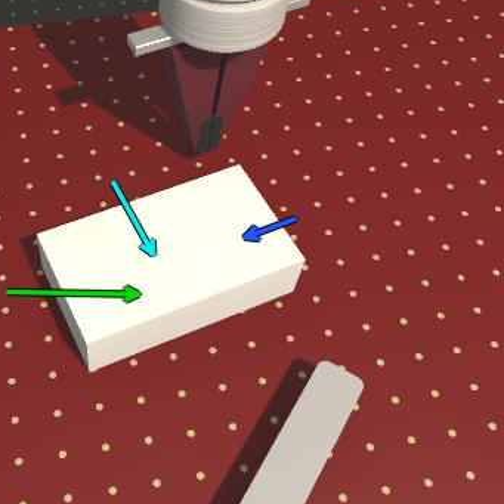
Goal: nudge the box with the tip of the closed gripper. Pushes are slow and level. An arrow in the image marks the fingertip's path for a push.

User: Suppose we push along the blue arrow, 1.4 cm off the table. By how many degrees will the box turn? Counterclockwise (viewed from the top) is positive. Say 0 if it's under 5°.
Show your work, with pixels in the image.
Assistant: The push goes from (294, 219) to (245, 237).
In the image, it goes mostly left.
The center of mass is at (167, 263).
The push's line passes through the center of mass.
Pushing left, through the center of mass, slides it with almost no turn.
Answer: 0
